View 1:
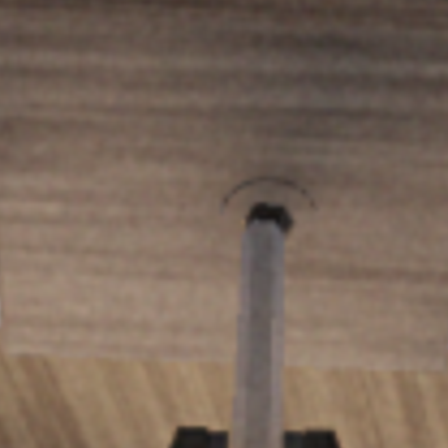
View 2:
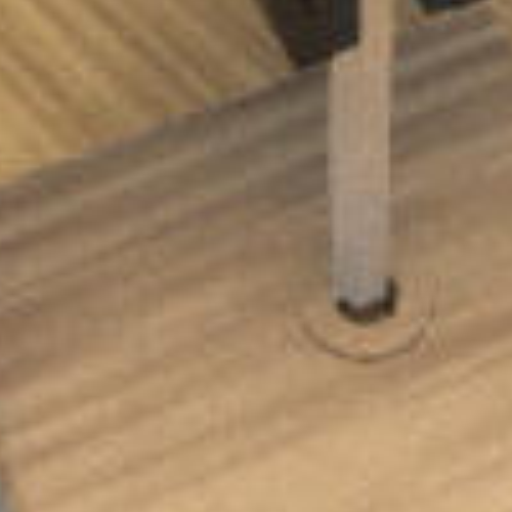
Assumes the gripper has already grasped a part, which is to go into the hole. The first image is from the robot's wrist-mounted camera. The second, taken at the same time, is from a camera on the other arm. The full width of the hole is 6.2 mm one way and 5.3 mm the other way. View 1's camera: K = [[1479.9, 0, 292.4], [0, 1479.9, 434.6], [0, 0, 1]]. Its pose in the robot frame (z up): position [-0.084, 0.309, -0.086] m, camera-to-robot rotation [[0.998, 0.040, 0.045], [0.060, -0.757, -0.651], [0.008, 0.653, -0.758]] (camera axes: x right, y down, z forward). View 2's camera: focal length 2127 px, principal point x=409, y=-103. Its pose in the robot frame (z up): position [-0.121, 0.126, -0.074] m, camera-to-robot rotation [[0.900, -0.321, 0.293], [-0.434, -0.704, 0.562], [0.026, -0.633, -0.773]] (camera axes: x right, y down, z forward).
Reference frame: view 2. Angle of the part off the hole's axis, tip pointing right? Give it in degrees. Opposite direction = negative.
0
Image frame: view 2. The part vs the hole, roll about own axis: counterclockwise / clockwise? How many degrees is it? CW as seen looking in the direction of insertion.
1° counterclockwise
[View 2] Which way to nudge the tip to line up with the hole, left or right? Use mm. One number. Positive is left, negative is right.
-0.5
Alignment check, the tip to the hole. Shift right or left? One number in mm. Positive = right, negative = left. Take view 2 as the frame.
0.5
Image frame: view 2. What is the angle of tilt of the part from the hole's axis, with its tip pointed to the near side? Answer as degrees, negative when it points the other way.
-1
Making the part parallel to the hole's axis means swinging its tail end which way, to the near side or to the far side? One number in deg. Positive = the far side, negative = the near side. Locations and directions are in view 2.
1
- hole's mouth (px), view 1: x=268, y=223
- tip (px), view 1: x=263, y=235
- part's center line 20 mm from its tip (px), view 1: x=260, y=333
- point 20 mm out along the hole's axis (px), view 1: x=267, y=319
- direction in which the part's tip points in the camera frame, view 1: [0.00, -0.66, 0.75]
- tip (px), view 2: x=360, y=283
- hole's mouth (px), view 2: x=366, y=294
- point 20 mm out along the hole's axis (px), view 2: x=368, y=173
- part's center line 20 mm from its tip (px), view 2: x=360, y=162
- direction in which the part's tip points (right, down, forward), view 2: [-0.02, 0.63, 0.78]
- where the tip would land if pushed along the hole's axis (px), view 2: x=360, y=297
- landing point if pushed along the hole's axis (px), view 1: x=263, y=224
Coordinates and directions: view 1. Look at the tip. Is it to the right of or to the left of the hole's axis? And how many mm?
0.6 mm left
